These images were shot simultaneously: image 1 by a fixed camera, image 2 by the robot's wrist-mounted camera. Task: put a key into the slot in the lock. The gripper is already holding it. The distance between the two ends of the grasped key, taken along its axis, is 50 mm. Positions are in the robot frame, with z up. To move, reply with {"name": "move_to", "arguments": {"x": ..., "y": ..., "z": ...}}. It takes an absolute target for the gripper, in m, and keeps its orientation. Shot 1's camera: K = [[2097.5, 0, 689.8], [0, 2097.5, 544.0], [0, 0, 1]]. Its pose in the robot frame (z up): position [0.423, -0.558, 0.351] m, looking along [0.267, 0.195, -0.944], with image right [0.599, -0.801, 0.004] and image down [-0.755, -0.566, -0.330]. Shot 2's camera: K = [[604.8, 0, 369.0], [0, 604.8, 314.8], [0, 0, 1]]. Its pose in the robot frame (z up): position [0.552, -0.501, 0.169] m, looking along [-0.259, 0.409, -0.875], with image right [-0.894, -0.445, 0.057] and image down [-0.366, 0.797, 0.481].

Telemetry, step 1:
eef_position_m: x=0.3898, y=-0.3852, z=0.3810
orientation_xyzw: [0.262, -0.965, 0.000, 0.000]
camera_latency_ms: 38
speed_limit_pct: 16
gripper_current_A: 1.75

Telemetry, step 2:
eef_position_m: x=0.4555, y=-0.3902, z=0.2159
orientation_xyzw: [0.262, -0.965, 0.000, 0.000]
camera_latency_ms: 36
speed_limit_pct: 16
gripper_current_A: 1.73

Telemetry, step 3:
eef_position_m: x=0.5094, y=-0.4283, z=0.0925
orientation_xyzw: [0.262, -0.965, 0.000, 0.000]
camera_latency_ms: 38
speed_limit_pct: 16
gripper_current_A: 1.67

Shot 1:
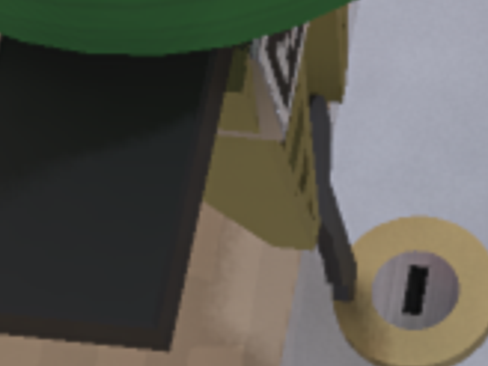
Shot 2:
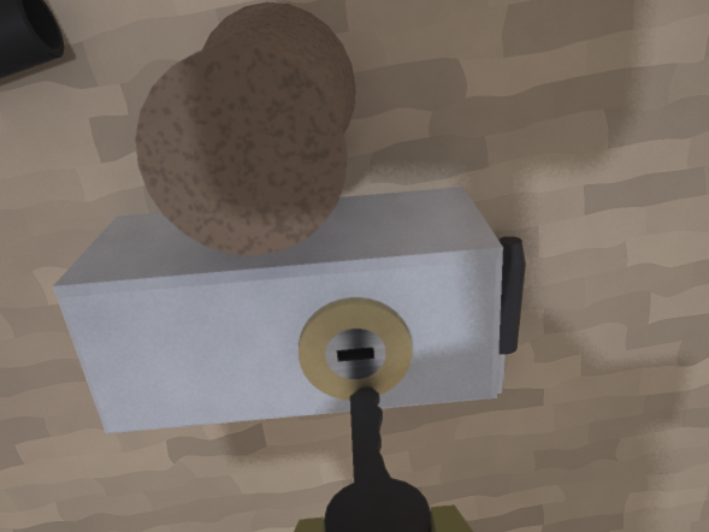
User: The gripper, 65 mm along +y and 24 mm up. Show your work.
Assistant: Now at x=0.5094, y=-0.4283, z=0.0925
Move by x=0.0000, y=0.0650, z=0.0240
x: 0.5094 + 0.0000 = 0.5094
y: -0.4283 + 0.0650 = -0.3633
z: 0.0925 + 0.0240 = 0.1165
Answer: {"name": "move_to", "arguments": {"x": 0.5094, "y": -0.3633, "z": 0.1165}}
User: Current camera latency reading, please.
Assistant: 38 ms
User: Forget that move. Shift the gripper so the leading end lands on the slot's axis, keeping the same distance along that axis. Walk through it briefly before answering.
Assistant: Now at x=0.5094, y=-0.4283, z=0.0925
Move by x=0.0068, y=-0.0083, z=0.0000
x: 0.5094 + 0.0068 = 0.5162
y: -0.4283 - 0.0083 = -0.4366
z: 0.0925 + 0.0000 = 0.0925
Answer: {"name": "move_to", "arguments": {"x": 0.5162, "y": -0.4366, "z": 0.0925}}
